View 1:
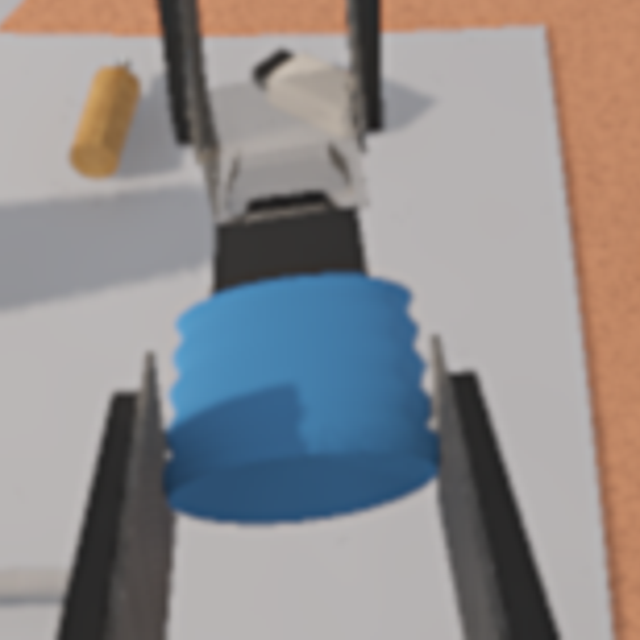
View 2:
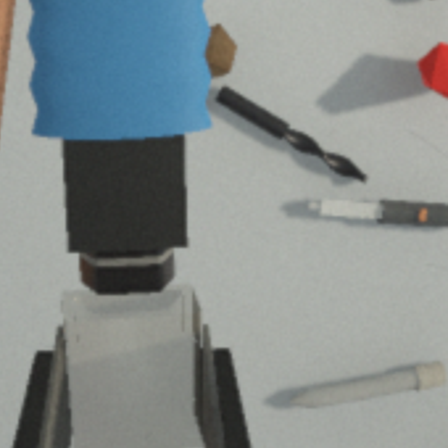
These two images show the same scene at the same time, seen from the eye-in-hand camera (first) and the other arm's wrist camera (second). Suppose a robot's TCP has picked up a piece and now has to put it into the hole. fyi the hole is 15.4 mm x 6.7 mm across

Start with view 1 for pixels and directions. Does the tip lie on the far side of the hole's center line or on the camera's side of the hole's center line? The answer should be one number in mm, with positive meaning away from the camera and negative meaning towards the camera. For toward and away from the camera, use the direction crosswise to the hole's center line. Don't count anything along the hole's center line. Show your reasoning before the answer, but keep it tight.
View 1: tip at [289, 210], hole at [285, 185]
View 2: tip at [128, 287], hole at [129, 302]
Let g be the gap along the axis, d the offset away from view 1's camera, and s the offset to the right in view 1
s ≈ 0.3 mm
In view 1 it looks 3.1 mm out along the axis: 0.45 g + 0.89 d = 3.1
In view 2 it looks 2.2 mm out along the axis: 0.9 g + 0.44 d + 0.03 s = 2.2
Solving: g = 1.0 mm, d = 3.0 mm
Answer: 3.0
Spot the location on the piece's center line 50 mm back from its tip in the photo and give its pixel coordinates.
[301, 457]
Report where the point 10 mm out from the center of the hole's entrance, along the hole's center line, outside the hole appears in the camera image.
[287, 224]
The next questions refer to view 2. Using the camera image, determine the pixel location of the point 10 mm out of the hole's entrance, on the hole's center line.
[127, 239]
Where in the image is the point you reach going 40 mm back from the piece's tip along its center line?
[118, 18]
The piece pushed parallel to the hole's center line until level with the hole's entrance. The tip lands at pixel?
[129, 293]
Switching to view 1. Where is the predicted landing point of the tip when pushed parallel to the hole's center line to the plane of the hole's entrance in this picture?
[289, 206]
